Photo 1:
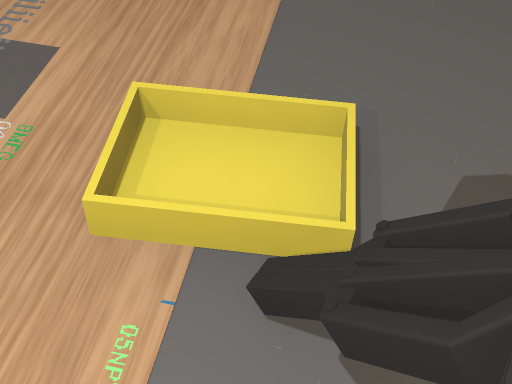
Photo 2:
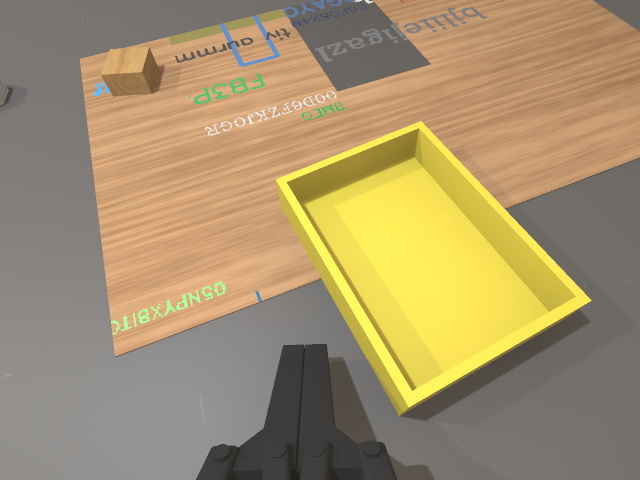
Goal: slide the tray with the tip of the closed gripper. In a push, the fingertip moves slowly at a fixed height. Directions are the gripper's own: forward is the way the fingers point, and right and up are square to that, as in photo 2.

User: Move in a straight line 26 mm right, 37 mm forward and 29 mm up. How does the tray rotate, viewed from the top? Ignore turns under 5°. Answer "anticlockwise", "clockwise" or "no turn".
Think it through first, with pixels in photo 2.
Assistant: The push goes from (305, 360) to (362, 256).
In photo 2, it goes mostly up.
The center of mass is at (410, 251). Projected to the push's height, it's at (411, 247).
The push's line passes left of the center of mass.
Pushing up, left of the center of mass, turns it clockwise.
Answer: clockwise
